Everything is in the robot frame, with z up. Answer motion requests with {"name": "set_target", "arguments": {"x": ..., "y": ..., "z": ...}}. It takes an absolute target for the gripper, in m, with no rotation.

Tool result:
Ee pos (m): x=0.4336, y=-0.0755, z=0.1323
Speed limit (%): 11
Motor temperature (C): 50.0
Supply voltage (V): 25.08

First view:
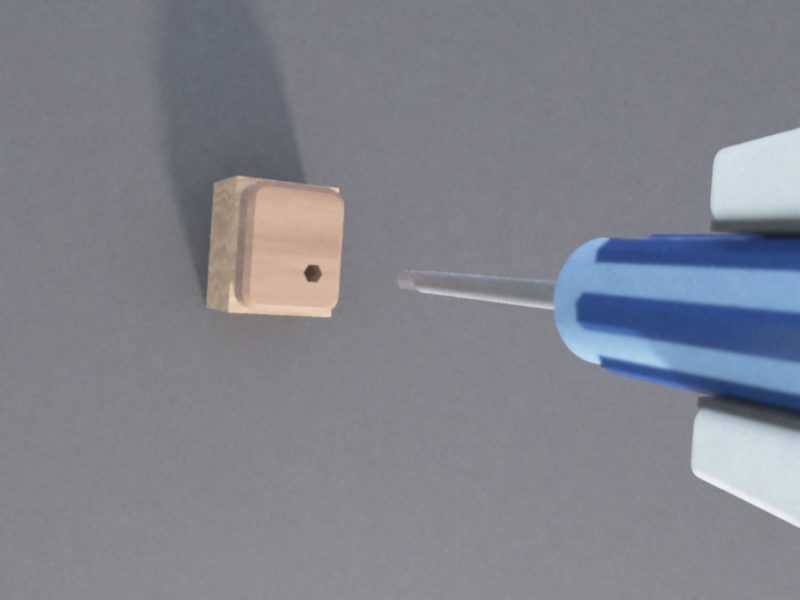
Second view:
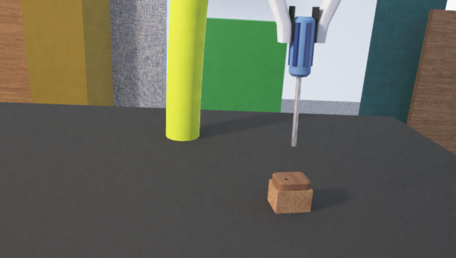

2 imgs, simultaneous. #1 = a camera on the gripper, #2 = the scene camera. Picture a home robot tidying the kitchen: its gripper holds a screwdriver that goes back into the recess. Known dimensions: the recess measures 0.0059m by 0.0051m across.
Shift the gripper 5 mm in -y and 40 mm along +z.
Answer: {"name": "set_target", "arguments": {"x": 0.4336, "y": -0.0805, "z": 0.1723}}
